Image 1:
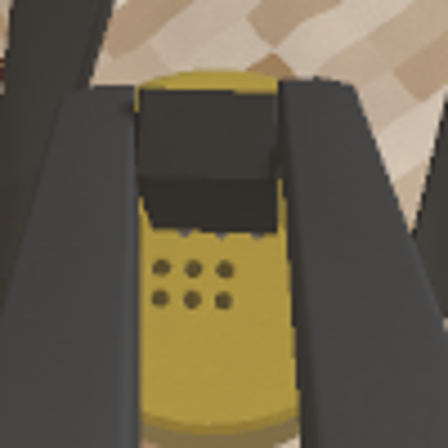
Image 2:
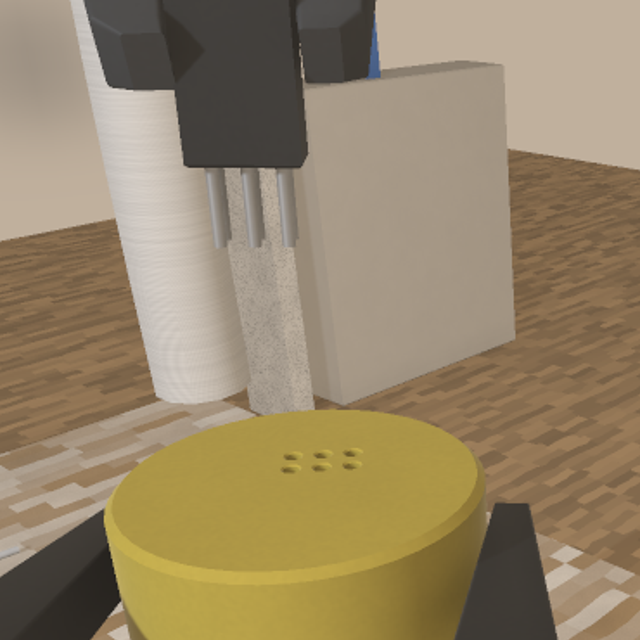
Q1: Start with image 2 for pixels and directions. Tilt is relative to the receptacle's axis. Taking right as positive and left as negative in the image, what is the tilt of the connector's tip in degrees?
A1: -1.6°
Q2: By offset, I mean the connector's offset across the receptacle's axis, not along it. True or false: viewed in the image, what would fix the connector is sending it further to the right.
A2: True
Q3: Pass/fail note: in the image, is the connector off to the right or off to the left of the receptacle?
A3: Off to the left
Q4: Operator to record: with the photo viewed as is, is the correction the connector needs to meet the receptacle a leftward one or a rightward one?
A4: Rightward
